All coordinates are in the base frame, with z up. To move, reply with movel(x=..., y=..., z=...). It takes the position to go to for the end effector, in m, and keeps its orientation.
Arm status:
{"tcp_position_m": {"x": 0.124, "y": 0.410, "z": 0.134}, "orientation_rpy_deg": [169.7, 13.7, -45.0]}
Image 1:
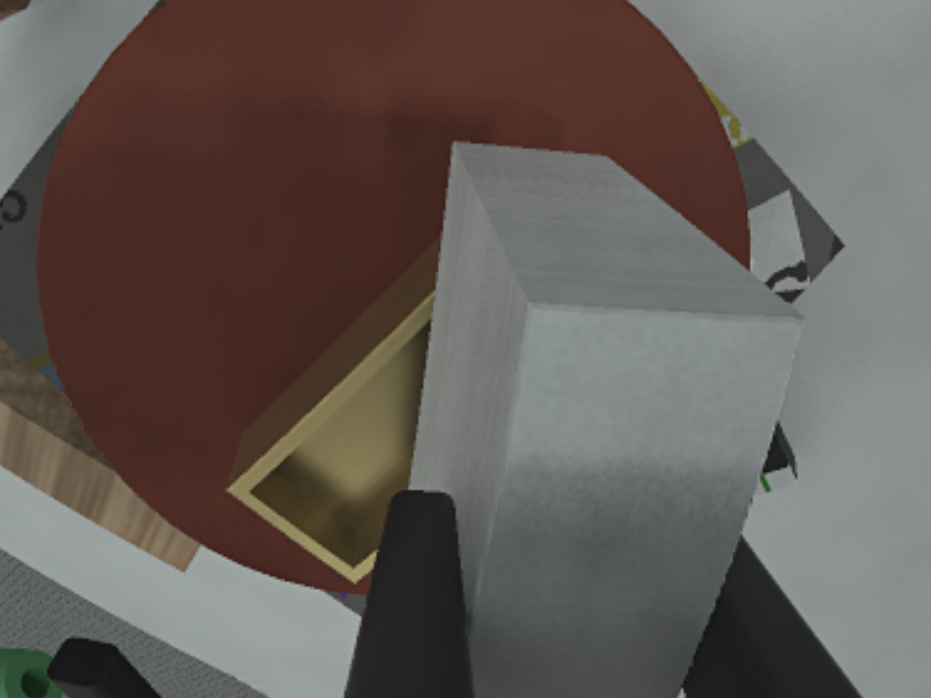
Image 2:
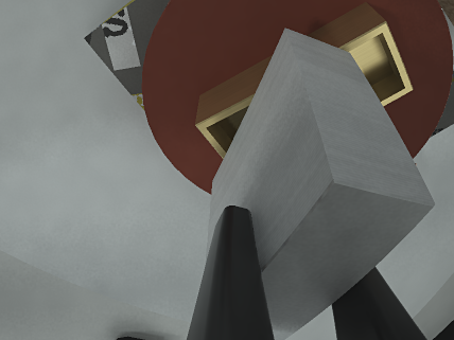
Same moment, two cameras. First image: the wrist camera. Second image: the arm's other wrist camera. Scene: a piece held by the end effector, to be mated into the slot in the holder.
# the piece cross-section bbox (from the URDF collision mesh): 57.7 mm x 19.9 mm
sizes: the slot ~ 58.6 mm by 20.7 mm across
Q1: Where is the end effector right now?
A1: {"x": 0.124, "y": 0.410, "z": 0.134}
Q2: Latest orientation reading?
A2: [169.7, 13.7, -45.0]
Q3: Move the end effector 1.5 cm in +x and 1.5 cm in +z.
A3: movel(x=0.139, y=0.410, z=0.149)
